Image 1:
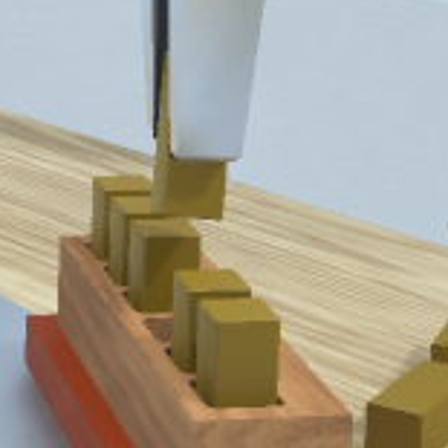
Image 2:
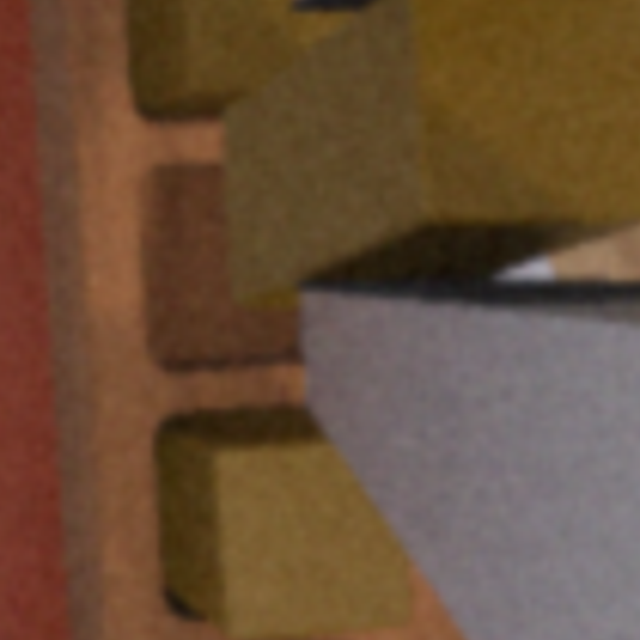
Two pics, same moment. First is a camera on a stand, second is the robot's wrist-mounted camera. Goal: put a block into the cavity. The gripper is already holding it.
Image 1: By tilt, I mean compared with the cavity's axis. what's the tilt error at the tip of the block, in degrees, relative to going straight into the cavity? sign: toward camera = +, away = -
+10°

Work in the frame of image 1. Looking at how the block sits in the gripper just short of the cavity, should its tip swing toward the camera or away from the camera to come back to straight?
Its tip should swing 10° away from the camera.

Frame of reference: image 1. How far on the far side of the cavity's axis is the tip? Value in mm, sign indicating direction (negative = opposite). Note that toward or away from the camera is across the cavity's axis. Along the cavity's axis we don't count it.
+4.3

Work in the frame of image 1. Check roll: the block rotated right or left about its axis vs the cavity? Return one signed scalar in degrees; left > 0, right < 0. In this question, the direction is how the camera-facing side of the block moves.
+2

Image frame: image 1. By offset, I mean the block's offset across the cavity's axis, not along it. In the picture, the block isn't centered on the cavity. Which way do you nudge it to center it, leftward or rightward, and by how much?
Rightward, 0.8 mm

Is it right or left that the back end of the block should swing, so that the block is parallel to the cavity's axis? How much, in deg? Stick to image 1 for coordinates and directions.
Left, 3 degrees

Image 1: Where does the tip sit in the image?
(185, 214)

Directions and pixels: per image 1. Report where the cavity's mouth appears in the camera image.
(185, 329)

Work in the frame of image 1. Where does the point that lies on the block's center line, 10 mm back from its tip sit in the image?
(189, 173)

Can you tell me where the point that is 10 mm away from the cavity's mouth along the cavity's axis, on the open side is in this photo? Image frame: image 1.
(186, 288)

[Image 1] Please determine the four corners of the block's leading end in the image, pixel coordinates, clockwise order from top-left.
(149, 208), (208, 213), (223, 221), (162, 216)

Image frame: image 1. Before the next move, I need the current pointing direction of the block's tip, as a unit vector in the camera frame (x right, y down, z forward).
[-0.10, 0.99, -0.08]

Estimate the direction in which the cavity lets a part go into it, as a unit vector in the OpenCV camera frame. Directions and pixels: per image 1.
[-0.03, 1.00, 0.08]

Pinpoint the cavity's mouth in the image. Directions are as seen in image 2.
(244, 263)

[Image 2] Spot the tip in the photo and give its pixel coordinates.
(322, 206)

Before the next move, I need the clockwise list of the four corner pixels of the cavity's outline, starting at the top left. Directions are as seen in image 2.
(134, 165), (340, 152), (353, 361), (148, 376)

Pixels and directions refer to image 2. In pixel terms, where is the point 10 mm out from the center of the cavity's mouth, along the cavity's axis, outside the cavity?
(270, 264)

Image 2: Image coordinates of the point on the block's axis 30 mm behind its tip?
(482, 123)

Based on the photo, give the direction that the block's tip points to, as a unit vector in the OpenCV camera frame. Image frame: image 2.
[-0.21, 0.17, 0.96]

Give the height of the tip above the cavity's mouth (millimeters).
26.9 mm

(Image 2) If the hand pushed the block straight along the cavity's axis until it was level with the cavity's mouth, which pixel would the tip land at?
(245, 212)

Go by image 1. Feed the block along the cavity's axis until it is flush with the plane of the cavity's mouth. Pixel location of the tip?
(182, 323)

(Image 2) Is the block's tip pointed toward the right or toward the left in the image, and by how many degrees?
Toward the left, 5°

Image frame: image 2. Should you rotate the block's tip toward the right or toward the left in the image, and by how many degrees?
Toward the right, 5°
